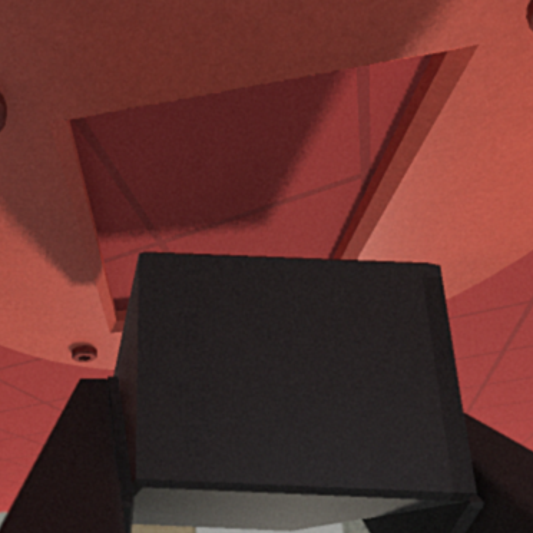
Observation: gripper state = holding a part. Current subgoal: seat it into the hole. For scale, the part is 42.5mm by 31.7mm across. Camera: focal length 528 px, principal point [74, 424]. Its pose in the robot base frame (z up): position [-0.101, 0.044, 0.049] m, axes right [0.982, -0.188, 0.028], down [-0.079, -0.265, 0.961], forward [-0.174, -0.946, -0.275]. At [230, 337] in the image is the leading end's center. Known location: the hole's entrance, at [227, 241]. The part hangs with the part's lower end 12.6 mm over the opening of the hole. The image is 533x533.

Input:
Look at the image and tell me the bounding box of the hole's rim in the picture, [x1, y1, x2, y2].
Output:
[66, 63, 452, 328]

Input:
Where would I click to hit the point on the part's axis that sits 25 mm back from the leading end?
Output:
[237, 511]

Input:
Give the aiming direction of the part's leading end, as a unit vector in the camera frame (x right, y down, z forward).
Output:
[0.04, -0.96, 0.26]

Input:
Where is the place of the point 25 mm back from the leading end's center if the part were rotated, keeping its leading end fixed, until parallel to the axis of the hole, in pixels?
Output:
[251, 511]

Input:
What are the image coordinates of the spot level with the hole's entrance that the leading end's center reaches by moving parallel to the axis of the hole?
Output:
[221, 261]

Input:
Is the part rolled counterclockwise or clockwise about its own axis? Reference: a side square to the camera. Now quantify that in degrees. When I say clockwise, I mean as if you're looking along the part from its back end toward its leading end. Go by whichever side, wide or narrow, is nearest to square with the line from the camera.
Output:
Clockwise, 16.9 degrees

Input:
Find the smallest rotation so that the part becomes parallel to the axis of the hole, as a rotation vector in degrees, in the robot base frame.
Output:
[0, 4, 0]

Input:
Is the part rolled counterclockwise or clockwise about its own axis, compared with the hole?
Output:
Clockwise

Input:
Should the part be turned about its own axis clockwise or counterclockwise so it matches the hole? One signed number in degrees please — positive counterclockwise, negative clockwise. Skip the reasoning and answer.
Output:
11.0

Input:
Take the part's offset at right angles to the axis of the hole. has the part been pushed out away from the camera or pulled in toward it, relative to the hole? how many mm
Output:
pushed out away from the camera, 4.8 mm

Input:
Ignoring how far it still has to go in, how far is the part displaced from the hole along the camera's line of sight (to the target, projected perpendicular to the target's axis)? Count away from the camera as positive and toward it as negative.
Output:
+4.8 mm

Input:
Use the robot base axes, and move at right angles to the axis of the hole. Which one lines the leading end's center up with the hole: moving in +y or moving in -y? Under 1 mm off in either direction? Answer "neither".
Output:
+y

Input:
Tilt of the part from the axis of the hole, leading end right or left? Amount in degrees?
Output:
Right, 4.1 degrees

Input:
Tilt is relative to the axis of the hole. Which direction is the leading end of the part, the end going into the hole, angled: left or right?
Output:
right
